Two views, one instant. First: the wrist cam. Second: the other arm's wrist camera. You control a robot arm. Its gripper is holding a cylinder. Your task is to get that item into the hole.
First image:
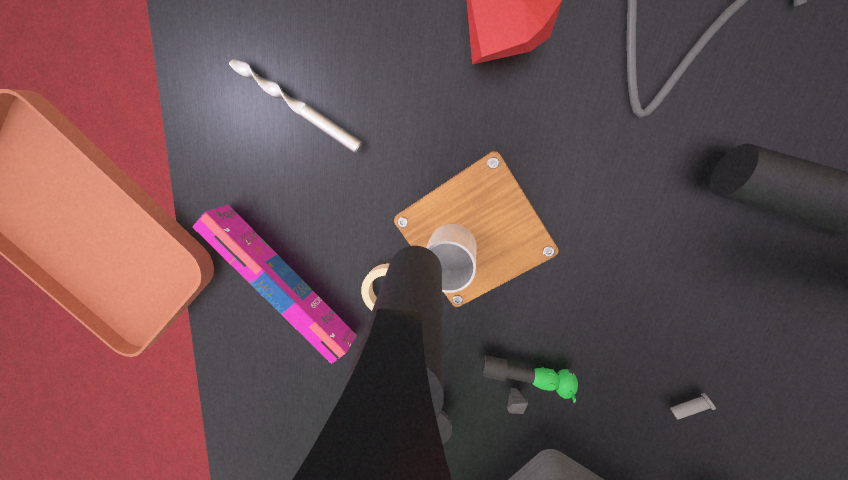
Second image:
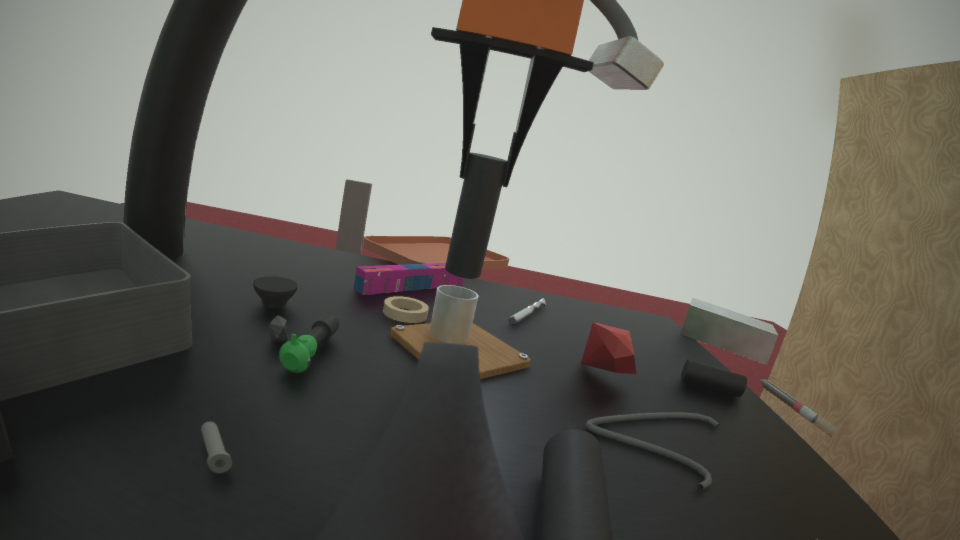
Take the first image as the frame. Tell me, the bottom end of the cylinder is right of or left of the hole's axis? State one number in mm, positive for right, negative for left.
-15.5

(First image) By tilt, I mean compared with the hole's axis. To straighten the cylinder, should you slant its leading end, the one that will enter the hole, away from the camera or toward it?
toward

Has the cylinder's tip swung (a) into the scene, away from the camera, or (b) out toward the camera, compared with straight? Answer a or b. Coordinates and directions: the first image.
a

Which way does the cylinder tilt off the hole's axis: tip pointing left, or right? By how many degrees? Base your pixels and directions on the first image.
6° left
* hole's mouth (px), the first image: [447, 267]
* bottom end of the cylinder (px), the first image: [415, 270]
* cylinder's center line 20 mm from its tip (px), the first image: [412, 288]
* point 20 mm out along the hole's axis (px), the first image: [443, 283]
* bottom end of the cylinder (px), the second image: [462, 271]
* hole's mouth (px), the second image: [457, 292]
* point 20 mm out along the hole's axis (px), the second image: [463, 265]
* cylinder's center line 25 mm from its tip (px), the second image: [469, 239]
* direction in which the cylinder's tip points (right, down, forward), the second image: [-0.22, 0.92, 0.33]
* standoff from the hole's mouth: 11.9 mm
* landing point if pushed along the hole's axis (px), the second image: [459, 286]
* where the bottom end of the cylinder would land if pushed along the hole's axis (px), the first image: [419, 261]
